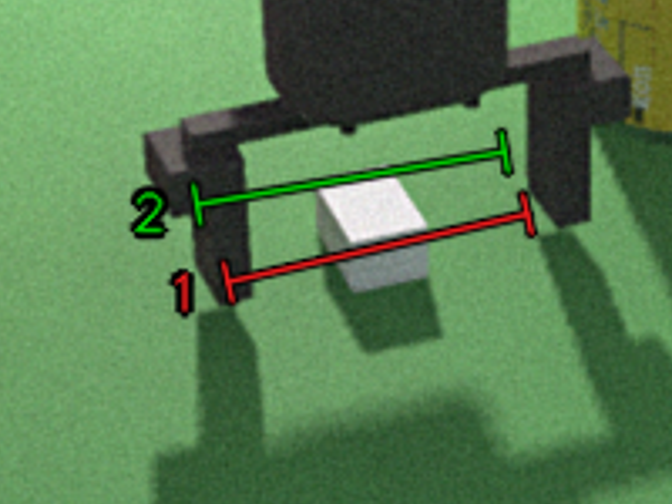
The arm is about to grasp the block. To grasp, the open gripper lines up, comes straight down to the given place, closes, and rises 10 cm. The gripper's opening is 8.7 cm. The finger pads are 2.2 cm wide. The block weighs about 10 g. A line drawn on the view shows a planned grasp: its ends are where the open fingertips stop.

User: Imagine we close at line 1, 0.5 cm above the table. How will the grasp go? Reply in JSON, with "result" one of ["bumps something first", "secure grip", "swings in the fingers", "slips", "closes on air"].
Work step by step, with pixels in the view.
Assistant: Open fingertips: (228, 282) and (527, 214)
Way in: clear.
The fingers overlap it by 1.1 cm from their tips.
Width at the pads: 2.1 cm
Once gripped, the pads press on it head-on.
Weight: about 10 g
Center of mass: (371, 228), 0.7 cm horizontally from the middle of where it's gripped
The pads can hold that.
Answer: {"result": "secure grip"}
